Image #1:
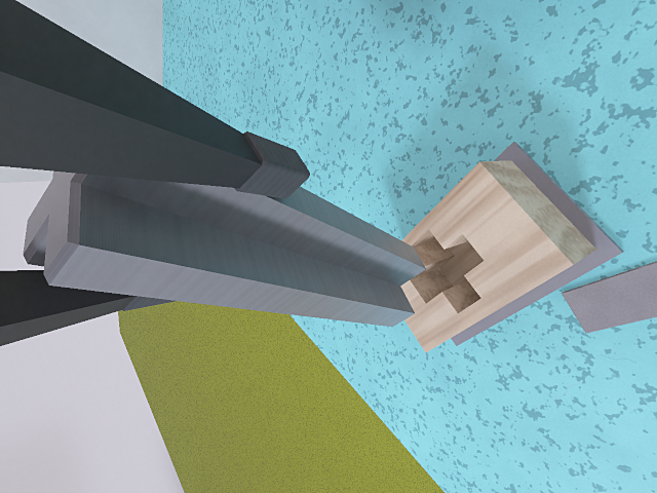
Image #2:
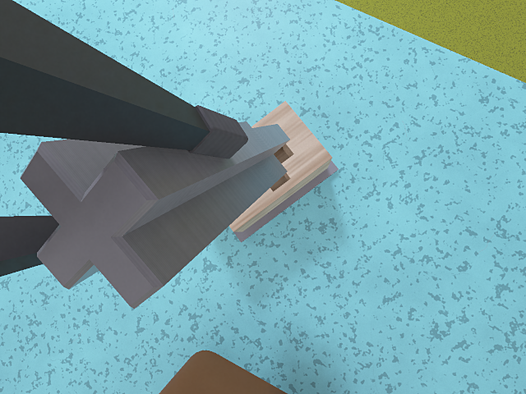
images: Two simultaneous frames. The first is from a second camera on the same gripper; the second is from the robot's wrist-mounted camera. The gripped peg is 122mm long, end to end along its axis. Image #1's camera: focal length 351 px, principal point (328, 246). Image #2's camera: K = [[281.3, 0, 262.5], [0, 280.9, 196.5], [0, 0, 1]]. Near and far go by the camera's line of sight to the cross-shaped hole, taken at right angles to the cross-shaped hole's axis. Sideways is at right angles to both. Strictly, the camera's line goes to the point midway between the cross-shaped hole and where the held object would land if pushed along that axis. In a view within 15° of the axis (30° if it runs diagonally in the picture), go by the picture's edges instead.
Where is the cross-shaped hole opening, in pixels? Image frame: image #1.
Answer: (443, 270)
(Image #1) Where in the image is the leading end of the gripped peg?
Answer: (385, 282)
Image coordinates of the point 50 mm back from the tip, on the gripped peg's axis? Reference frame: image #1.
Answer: (313, 259)
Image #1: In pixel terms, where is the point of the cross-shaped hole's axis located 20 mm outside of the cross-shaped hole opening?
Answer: (420, 279)
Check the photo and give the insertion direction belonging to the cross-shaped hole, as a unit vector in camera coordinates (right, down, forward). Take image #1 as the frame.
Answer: [0.75, -0.17, 0.64]
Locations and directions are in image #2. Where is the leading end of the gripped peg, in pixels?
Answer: (260, 152)
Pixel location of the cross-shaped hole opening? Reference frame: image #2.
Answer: (264, 163)
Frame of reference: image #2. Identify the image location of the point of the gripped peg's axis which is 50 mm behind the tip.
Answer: (227, 167)
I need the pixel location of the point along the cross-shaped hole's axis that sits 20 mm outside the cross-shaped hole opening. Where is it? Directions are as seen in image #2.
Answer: (261, 156)
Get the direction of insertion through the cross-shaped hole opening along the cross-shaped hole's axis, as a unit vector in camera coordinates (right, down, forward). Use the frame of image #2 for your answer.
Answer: [0.13, 0.12, 0.98]
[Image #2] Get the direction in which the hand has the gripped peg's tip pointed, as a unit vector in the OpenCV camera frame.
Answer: [0.29, -0.28, 0.91]
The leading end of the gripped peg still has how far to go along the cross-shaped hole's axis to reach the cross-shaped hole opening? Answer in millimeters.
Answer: 42.1 mm
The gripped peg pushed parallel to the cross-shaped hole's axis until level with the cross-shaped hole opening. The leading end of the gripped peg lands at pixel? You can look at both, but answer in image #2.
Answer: (268, 168)
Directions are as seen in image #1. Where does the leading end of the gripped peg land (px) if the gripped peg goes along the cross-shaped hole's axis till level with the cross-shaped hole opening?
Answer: (437, 263)
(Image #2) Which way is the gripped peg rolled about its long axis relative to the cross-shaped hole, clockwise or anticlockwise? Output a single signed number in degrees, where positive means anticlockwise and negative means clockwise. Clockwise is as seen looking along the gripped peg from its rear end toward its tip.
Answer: 0
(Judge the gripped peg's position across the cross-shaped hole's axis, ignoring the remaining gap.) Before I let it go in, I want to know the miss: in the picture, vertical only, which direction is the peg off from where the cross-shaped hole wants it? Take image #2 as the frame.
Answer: Down
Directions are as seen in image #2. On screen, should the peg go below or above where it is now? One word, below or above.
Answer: above
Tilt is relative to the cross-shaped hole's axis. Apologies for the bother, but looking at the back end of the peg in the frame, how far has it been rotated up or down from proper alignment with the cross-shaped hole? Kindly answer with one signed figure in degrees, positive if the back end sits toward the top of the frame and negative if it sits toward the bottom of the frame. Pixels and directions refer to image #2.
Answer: -23°
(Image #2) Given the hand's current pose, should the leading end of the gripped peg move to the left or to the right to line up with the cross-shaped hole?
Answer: left
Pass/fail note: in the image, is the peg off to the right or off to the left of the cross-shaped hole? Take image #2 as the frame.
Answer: Off to the right
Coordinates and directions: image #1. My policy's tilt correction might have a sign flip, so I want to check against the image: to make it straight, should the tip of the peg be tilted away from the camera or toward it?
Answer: The tip should be tilted toward the camera.
